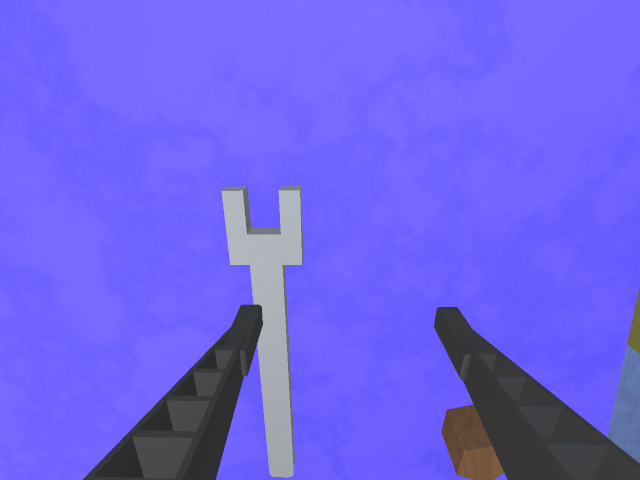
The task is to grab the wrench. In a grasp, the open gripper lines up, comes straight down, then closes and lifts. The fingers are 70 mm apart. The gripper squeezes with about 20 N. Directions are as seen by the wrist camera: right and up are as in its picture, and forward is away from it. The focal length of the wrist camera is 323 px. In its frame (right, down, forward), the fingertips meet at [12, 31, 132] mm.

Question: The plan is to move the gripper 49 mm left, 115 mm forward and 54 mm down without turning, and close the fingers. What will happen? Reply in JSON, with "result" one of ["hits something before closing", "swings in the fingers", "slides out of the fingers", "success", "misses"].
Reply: {"result": "success"}

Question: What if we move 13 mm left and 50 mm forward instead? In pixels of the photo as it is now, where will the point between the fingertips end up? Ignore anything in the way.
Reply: [316, 295]

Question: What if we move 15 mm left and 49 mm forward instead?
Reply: [314, 295]
